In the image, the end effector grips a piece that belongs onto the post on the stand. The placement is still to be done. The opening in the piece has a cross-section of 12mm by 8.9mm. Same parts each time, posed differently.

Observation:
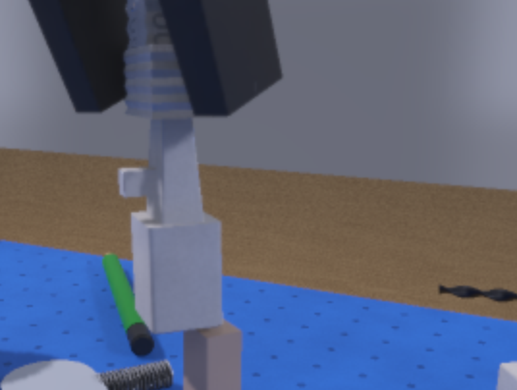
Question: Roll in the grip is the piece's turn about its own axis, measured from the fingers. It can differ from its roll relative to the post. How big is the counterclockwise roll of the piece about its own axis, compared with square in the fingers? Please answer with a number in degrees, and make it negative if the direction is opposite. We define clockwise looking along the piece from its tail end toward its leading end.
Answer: -30
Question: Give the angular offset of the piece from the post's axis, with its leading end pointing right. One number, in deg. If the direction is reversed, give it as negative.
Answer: 1
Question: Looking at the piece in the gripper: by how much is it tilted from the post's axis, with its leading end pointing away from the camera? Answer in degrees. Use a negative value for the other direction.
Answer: -2
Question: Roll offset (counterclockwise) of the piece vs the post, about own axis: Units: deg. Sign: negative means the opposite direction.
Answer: -10
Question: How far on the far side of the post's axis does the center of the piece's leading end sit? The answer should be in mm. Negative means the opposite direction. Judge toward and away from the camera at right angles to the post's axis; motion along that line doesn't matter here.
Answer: 2.3
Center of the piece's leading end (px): (177, 317)
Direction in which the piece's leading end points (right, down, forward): [0.02, 0.97, 0.24]

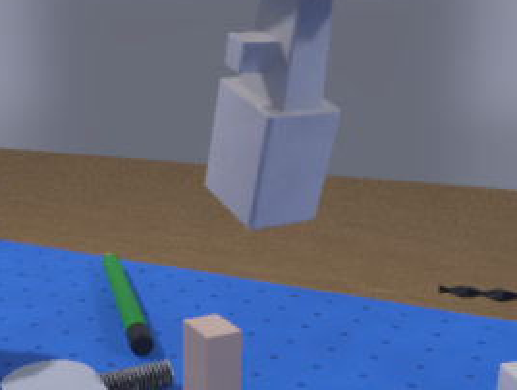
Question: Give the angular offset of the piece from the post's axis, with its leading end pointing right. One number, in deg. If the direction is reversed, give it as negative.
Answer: -8
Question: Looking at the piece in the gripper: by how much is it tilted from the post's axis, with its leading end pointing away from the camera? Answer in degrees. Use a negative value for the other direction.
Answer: 17
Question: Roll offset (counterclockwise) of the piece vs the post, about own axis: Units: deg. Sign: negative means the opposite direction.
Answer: 1
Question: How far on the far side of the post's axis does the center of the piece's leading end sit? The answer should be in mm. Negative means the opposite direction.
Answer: -5.0
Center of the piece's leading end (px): (258, 201)
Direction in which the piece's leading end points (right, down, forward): [-0.13, 0.83, 0.54]

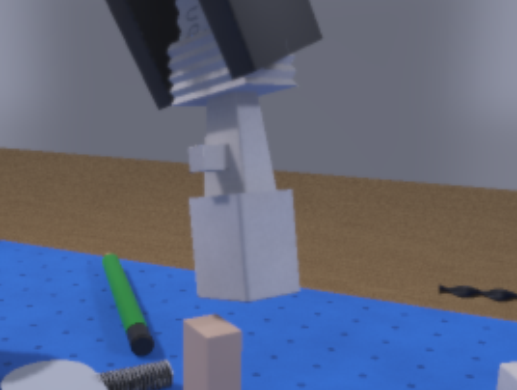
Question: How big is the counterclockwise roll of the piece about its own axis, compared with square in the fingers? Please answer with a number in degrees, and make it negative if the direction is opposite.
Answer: 9
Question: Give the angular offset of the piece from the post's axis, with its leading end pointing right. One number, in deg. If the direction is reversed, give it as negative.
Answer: 5
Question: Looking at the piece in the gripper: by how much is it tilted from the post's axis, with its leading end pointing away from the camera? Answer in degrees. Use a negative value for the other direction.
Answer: -12
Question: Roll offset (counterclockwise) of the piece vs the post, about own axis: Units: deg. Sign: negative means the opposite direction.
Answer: 9
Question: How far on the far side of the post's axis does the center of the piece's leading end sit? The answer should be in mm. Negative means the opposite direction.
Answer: 4.7
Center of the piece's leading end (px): (247, 295)
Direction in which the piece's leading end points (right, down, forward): [0.08, 0.99, 0.07]

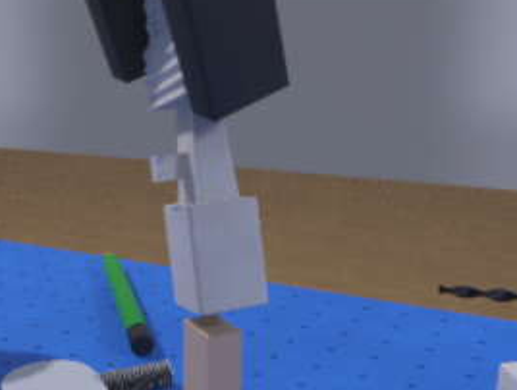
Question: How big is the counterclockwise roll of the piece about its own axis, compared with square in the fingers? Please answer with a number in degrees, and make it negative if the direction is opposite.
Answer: -11
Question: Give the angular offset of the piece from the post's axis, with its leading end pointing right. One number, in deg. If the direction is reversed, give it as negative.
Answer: 7
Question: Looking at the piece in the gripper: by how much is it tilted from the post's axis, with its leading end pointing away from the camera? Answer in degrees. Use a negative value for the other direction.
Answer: -10
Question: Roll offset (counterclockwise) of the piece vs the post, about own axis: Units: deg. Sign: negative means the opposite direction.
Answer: -8
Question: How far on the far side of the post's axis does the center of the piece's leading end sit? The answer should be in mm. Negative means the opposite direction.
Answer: 0.8
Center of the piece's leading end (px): (220, 304)
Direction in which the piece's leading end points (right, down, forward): [0.12, 0.99, 0.11]

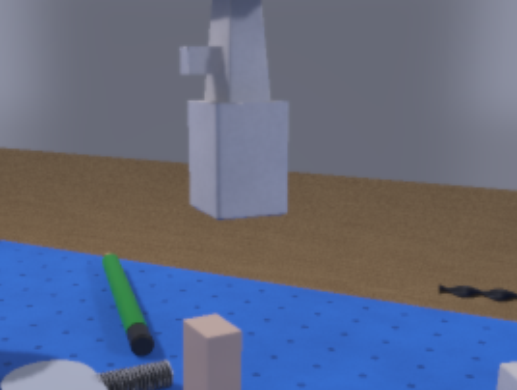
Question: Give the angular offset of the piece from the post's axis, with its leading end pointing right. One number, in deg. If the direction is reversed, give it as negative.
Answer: 1
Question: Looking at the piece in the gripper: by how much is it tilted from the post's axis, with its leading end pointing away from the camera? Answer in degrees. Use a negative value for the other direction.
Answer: -2
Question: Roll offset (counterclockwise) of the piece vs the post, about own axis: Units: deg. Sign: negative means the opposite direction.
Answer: -9
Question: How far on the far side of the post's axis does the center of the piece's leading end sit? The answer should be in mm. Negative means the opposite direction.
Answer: 2.6
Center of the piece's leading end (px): (236, 209)
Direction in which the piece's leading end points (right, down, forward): [0.01, 0.97, 0.24]

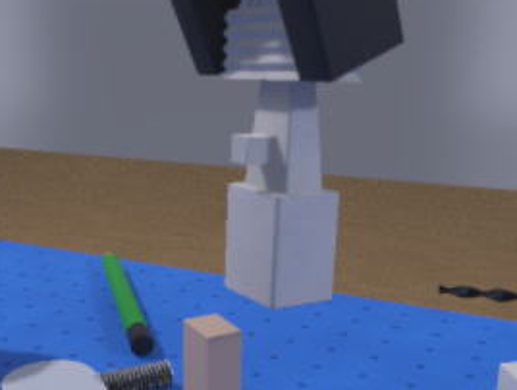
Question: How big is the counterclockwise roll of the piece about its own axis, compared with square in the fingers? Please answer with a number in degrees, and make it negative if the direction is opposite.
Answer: 0
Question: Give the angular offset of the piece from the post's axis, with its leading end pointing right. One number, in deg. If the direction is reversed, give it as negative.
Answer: -1
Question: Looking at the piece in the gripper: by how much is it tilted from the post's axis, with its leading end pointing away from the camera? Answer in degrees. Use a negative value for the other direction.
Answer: -2
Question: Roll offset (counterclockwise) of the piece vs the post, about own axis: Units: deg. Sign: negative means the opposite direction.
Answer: 2
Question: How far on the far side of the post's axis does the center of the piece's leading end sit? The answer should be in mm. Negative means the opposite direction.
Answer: -1.5
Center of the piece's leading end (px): (276, 293)
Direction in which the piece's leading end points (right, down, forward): [-0.03, 0.97, 0.24]

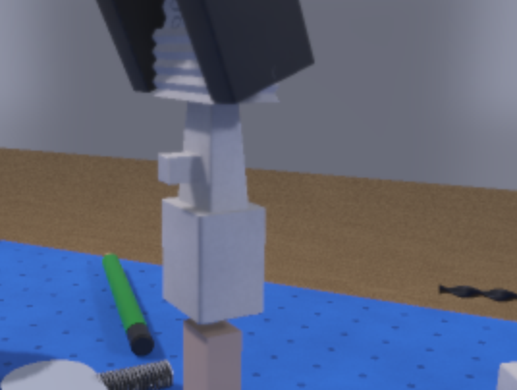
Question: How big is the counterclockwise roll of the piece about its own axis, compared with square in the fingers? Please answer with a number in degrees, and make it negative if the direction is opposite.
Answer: 0
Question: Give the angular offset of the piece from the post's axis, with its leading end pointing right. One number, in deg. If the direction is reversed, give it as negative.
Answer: 0
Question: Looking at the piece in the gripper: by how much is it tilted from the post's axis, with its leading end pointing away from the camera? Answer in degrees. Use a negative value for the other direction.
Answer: 0
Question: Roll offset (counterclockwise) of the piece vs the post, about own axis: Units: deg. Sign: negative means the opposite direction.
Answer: 0
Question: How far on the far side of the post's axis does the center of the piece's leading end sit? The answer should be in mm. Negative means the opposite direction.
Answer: 0.0
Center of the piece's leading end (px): (211, 305)
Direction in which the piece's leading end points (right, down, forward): [0.00, 0.96, 0.27]

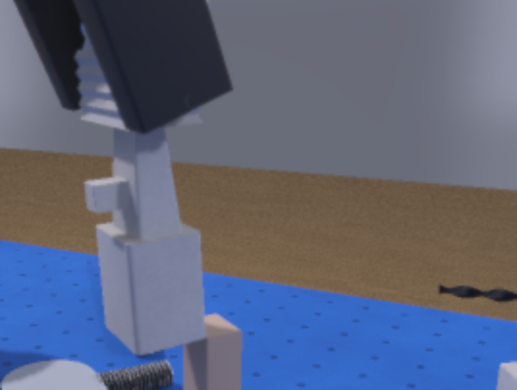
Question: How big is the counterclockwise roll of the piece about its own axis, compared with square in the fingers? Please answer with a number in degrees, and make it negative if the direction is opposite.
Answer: 0
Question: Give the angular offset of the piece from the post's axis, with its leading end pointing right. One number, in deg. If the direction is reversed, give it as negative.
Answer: 3
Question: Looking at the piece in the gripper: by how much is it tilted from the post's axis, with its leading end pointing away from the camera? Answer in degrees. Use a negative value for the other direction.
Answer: 1
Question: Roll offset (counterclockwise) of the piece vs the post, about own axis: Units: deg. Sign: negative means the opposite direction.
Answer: 0
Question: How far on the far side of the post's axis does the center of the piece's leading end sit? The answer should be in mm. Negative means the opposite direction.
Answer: -5.8
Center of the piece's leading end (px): (154, 332)
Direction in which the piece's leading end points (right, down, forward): [0.05, 0.96, 0.29]
